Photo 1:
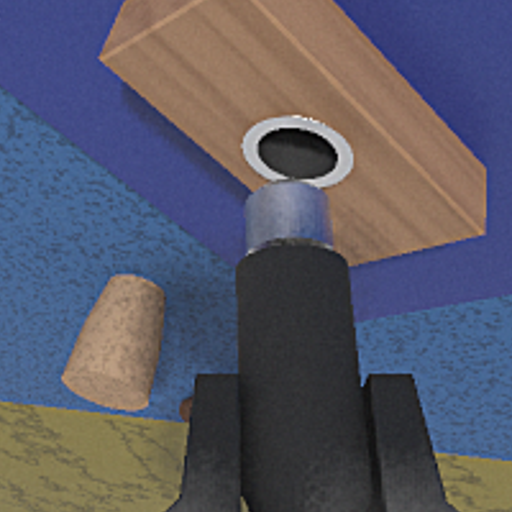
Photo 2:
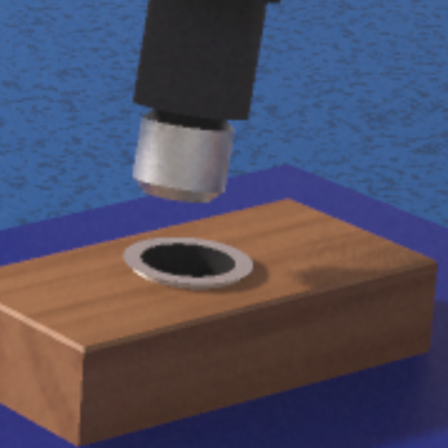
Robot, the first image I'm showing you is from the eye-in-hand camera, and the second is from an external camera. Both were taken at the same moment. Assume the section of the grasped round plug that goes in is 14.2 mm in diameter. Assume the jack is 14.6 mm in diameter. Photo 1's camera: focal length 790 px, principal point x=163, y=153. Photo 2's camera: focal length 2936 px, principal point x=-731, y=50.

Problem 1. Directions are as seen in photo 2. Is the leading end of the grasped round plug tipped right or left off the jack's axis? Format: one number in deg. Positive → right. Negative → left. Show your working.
Leading end at x=176, y=196
20 mm back along its center line: x=196, y=72
If it were straight, that would be at x=184, y=77
The difference has a component of 11.4 px right
At about 6.65 px/mm, that's 11.4 / 6.65 = 1.7 mm
Its rear end leans asin(1.7 / 20) = 5° that way, so its leading end points left
So: -5

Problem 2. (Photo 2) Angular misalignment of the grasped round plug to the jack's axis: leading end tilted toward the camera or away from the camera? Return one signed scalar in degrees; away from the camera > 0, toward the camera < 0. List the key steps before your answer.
If it were straight, the grasped round plug would be seen about 70° from end-on
It's seen about 83° from end-on
Its rear end leans 83 - 70 = 13° away from the camera, so its leading end points toward the camera
So: -13

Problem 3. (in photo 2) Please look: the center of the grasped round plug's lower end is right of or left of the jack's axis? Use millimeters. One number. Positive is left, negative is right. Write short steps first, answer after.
Leading end at x=176, y=196, jack at x=187, y=260
Gap along the axis ≈ 10.7 mm
Pushed straight in, it lands at x=172, y=259
Its miss has a component of 15.8 px left
Scale that way ≈ 6.55 px/mm
Offset = 15.8 / 6.55 = 2.4 mm
So: 2.4

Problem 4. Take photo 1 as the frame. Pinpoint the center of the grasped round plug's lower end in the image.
x=286, y=193

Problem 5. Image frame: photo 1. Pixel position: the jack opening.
x=296, y=154

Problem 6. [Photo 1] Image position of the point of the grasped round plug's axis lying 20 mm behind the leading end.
x=293, y=304

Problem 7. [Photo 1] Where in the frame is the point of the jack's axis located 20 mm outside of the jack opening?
x=277, y=247

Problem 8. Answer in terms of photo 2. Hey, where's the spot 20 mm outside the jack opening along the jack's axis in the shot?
x=196, y=142

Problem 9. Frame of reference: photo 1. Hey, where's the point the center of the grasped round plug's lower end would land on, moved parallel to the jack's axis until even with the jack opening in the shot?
x=296, y=145
